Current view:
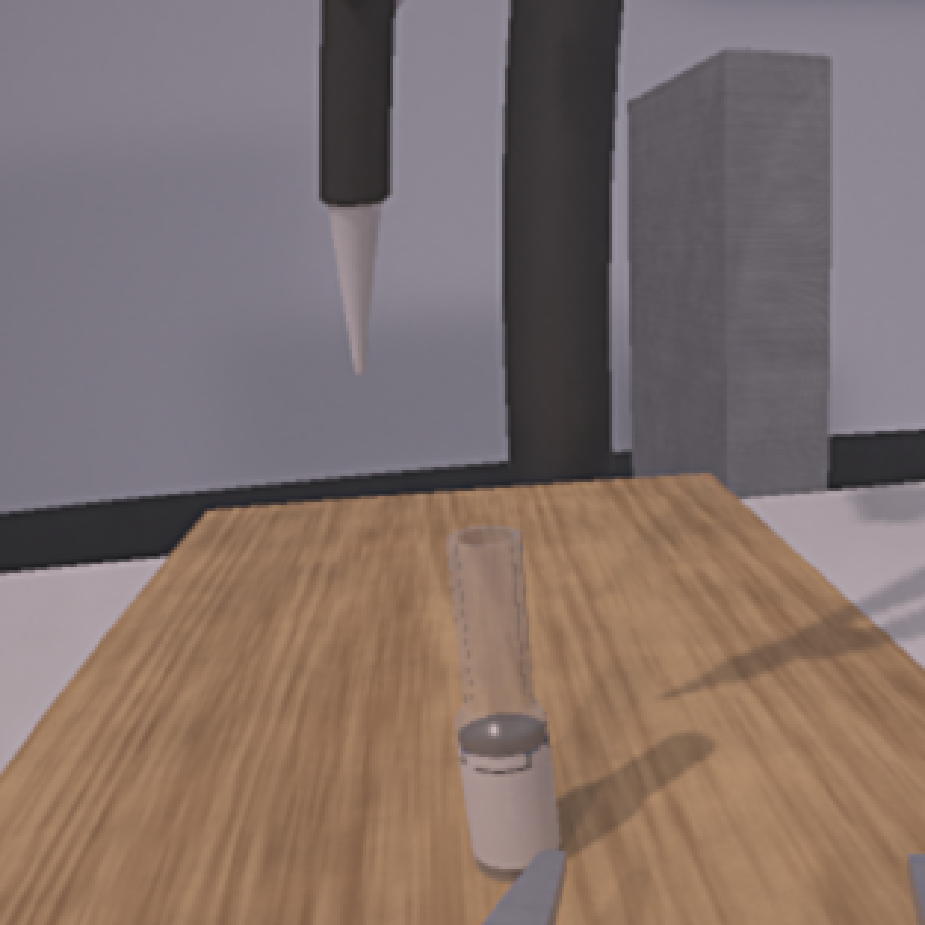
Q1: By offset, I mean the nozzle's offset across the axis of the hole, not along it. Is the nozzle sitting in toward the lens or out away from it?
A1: out
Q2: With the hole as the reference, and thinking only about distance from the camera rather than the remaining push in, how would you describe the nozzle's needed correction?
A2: Closer to the camera
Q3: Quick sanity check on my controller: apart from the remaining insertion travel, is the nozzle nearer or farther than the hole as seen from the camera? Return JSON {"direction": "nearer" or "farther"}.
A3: {"direction": "farther"}
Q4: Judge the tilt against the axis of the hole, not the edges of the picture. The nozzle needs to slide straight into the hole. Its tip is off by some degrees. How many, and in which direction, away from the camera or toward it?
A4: 12 degrees, away from the camera.
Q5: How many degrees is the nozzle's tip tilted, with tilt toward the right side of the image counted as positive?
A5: -2°
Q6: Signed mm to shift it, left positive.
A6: -24.3 mm
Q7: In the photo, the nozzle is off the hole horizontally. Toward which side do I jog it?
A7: The right side
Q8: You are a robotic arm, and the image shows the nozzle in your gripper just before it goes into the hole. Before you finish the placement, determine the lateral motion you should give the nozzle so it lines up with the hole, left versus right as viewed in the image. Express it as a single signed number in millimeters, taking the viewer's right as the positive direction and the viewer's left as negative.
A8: +24.3 mm
